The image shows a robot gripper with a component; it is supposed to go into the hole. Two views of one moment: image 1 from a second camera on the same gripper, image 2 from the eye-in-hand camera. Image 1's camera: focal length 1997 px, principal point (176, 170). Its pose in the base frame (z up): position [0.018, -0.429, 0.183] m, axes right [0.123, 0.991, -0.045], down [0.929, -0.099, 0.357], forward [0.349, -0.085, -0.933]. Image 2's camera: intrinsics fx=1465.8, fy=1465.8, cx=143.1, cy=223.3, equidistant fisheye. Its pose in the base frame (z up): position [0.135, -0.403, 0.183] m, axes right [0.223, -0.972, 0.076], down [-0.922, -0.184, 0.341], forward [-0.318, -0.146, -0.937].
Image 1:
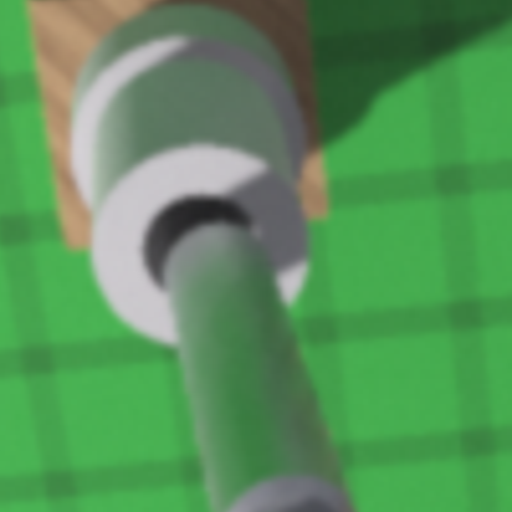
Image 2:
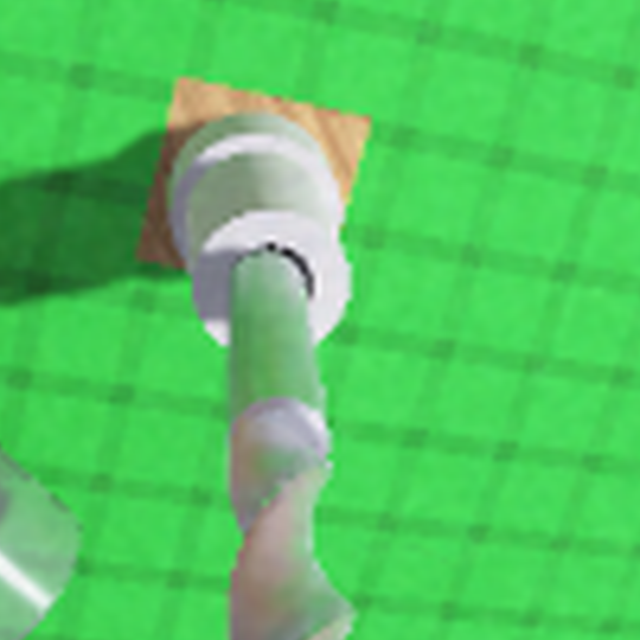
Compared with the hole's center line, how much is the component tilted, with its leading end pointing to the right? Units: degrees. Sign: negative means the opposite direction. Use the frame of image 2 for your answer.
+2
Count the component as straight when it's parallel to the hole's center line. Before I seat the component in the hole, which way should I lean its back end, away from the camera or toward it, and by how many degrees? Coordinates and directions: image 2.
Away from the camera, by 3 degrees.
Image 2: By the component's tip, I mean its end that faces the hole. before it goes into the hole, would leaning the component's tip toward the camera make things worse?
no
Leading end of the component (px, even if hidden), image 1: (217, 269)
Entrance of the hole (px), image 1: (201, 248)
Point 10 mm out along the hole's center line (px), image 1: (208, 299)
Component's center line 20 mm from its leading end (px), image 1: (249, 386)
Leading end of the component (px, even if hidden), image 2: (265, 286)
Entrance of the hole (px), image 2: (270, 285)
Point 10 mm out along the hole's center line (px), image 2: (278, 320)
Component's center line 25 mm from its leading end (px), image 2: (272, 376)
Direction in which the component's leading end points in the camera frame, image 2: [0.05, -0.29, 0.96]
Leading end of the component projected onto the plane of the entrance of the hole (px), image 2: (263, 277)
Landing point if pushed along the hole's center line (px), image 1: (215, 256)
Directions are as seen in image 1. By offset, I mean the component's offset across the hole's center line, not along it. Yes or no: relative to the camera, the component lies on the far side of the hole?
Yes
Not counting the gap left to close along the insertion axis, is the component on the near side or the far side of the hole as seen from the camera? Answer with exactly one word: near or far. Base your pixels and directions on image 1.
far
